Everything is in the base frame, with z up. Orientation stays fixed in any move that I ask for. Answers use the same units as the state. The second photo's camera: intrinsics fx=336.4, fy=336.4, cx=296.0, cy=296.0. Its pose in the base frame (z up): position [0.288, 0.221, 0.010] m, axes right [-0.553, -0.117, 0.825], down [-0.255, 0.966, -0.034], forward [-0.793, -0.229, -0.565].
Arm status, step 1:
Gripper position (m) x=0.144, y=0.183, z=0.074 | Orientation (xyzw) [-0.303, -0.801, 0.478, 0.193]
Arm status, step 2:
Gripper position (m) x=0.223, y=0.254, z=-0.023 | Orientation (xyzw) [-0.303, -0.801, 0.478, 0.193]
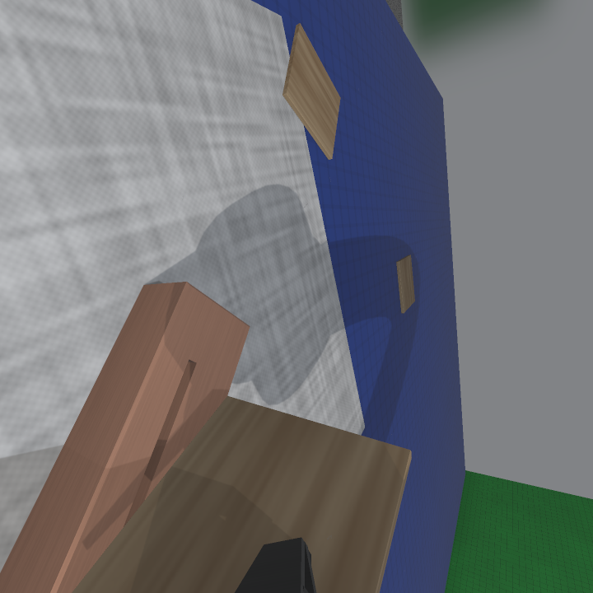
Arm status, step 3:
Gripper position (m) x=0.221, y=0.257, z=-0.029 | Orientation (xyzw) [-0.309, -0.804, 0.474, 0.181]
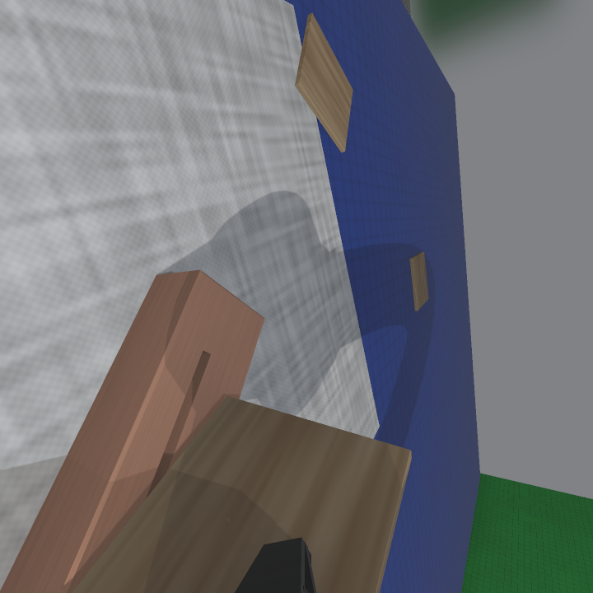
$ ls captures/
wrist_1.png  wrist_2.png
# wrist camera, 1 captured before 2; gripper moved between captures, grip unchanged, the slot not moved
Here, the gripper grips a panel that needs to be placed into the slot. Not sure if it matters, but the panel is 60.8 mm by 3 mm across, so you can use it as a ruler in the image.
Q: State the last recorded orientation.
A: [-0.309, -0.804, 0.474, 0.181]
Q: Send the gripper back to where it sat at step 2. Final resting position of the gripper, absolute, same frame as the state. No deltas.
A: x=0.223, y=0.254, z=-0.023
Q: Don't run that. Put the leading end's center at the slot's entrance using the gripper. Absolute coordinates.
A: x=0.218, y=0.251, z=-0.032
